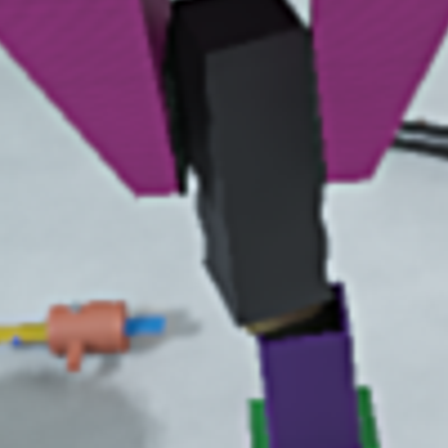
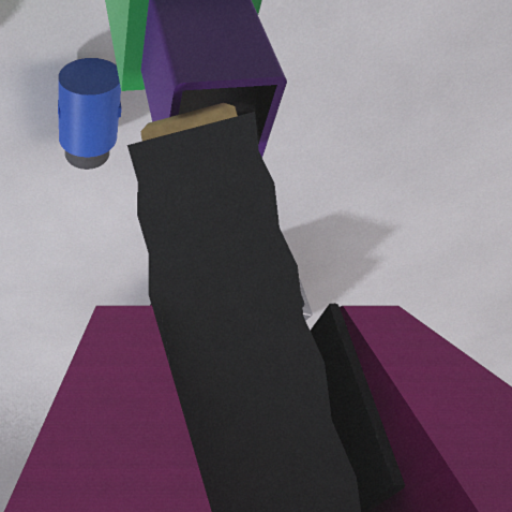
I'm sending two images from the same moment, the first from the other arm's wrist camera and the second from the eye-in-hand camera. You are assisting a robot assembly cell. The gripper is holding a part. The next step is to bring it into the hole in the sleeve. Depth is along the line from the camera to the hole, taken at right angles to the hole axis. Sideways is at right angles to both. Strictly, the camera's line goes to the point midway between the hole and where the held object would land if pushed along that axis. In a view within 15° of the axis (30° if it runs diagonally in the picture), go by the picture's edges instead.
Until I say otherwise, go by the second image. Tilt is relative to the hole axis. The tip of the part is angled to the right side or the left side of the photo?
It is angled to the right side.
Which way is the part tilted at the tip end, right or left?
Right
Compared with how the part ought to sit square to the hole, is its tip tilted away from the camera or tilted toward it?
Toward it
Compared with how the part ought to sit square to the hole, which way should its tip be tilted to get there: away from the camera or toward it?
Away from the camera
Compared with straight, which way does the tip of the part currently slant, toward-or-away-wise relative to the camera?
Toward the camera
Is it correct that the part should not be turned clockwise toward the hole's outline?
No
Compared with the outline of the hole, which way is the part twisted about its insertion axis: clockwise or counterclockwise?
It's twisted counterclockwise.
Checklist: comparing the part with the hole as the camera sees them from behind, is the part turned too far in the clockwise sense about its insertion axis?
No
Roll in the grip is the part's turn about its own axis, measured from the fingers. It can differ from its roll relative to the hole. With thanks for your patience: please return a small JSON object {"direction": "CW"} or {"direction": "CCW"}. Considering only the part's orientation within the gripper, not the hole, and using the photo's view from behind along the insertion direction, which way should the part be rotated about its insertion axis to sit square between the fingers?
{"direction": "CW"}
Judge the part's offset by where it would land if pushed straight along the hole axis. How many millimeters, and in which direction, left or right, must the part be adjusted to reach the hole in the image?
4.4 mm, right
